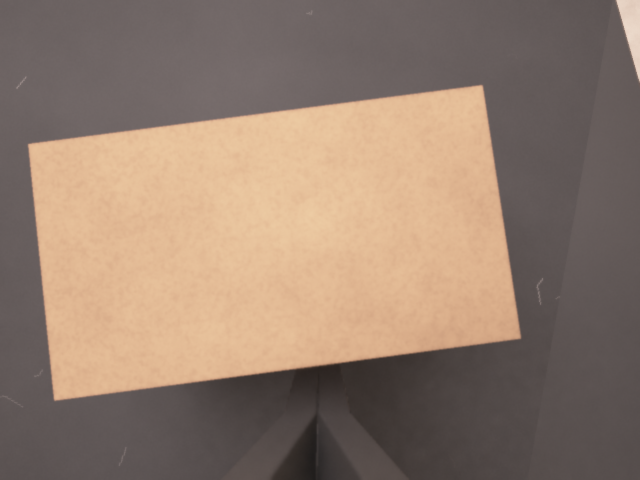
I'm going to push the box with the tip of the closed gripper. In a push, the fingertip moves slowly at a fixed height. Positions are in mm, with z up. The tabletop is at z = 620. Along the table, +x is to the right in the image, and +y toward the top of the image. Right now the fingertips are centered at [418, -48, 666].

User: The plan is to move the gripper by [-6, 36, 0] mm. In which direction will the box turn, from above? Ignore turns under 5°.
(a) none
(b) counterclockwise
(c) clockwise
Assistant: a

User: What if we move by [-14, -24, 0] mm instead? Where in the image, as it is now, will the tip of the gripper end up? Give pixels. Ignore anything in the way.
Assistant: [270, 478]
